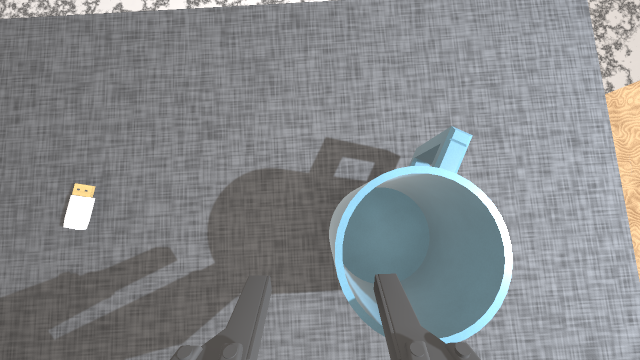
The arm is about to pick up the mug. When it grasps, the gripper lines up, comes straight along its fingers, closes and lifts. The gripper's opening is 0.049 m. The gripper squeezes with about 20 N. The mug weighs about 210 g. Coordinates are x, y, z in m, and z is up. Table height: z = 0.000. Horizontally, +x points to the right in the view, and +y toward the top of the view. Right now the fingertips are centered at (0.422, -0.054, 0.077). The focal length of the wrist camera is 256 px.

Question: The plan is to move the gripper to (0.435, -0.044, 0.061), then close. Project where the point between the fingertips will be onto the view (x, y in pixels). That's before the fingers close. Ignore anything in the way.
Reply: (347, 254)

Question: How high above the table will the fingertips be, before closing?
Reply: 0.061 m

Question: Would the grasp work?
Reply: Yes
